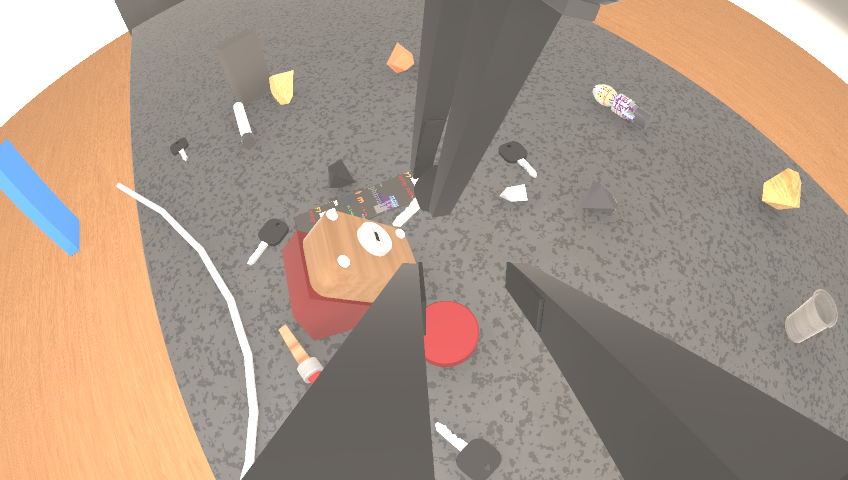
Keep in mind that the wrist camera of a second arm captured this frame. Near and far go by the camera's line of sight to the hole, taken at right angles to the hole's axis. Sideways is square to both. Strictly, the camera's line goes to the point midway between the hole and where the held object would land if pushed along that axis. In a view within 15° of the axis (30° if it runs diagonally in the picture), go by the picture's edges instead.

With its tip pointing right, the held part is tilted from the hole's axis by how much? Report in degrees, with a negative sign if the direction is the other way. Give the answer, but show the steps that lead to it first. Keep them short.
Tip at (394,225)
30 mm back along its center line: (428,192)
If it were straight, that would be at (427,191)
The difference has a component of 1.4 px right
At about 1.84 px/mm, that's 1.4 / 1.84 = 0.8 mm
Its rear end leans asin(0.8 / 30) = 2° that way, so its tip points left
Final answer: -2
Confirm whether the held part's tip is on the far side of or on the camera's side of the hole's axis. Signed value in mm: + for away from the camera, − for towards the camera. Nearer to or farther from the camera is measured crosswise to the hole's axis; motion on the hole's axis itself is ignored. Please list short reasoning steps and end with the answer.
Tip at (394,225), hole at (377,236)
Gap along the axis ≈ 11.8 mm
Pushed straight in, it lands at (382,237)
Its miss has a component of 3.0 px away from the camera
Scale that way ≈ 0.92 px/mm
Offset = 3.0 / 0.92 = 3.3 mm
Final answer: 3.3
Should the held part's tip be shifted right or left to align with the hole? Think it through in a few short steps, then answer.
Tip at (394,225), hole at (377,236)
Gap along the axis ≈ 11.8 mm
Pushed straight in, it lands at (382,237)
Its miss has a component of 4.7 px right
Scale that way ≈ 1.69 px/mm
Offset = 4.7 / 1.69 = 2.8 mm
Final answer: Left
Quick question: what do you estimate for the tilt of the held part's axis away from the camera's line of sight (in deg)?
58
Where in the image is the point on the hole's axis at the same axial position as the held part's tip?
(388,223)
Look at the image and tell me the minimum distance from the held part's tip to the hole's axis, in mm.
4.3
